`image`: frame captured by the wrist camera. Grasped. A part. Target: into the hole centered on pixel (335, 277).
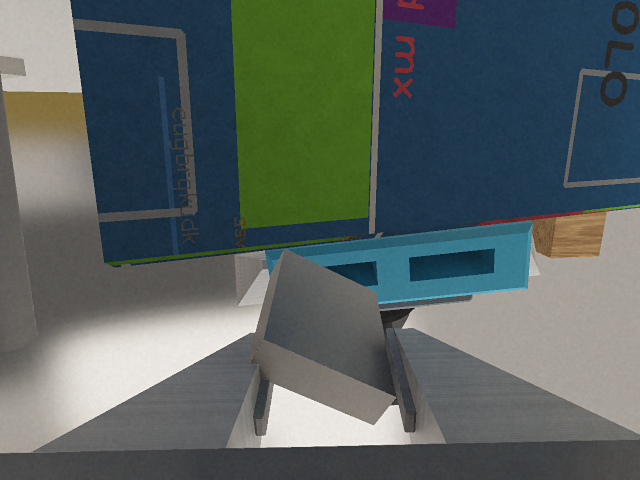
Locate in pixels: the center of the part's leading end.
[323, 282]

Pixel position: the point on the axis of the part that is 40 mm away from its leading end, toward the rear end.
[321, 384]

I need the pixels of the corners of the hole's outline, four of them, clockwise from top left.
[292, 269], [376, 261], [378, 285], [296, 293]

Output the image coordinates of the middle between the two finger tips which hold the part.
[331, 337]

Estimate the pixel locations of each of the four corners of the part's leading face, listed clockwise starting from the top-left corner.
[284, 248], [375, 292], [360, 314], [271, 273]

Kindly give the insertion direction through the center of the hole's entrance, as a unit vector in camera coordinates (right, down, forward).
[0.01, -0.38, 0.92]

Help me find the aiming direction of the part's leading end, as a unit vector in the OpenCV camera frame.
[0.02, -0.40, 0.92]

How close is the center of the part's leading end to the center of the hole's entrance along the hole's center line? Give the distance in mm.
29.9 mm

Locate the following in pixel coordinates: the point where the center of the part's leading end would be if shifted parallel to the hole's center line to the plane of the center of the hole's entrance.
[323, 241]

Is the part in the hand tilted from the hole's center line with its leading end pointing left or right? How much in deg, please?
Right, 1 degree

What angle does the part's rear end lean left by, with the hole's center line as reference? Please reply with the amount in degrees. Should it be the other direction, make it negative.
1

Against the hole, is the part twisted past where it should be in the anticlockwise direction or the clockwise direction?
clockwise

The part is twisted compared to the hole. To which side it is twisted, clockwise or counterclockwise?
Clockwise

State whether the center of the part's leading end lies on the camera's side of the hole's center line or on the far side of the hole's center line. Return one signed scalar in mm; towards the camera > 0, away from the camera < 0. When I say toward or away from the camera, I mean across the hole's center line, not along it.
14.2

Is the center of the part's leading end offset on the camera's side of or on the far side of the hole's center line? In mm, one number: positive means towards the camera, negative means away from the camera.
14.2

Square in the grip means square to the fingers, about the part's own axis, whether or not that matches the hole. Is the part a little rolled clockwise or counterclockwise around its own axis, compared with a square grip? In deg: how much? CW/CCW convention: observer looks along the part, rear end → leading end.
Clockwise, 30 degrees

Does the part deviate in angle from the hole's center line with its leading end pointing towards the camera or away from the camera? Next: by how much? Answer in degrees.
Towards, 1 degree
